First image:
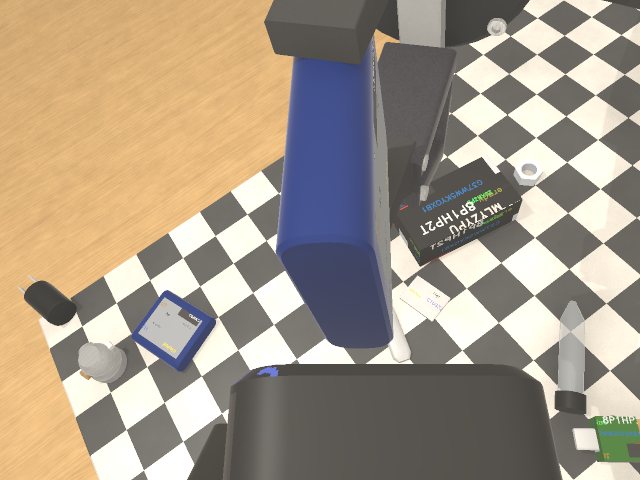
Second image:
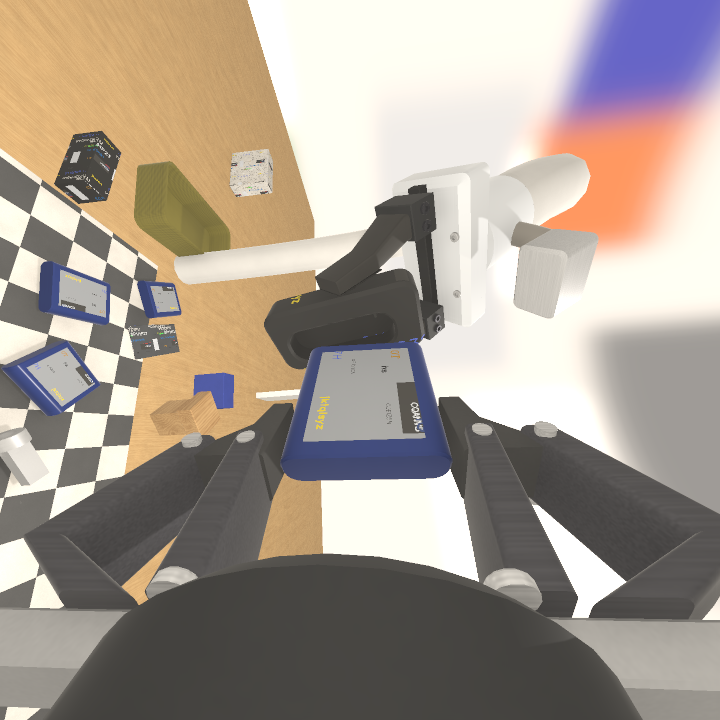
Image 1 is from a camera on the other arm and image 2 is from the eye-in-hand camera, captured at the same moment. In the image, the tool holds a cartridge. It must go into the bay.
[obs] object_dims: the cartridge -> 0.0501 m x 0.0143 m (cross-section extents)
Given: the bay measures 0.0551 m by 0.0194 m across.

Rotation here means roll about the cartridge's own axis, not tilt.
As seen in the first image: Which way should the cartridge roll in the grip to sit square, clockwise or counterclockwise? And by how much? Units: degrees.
0°
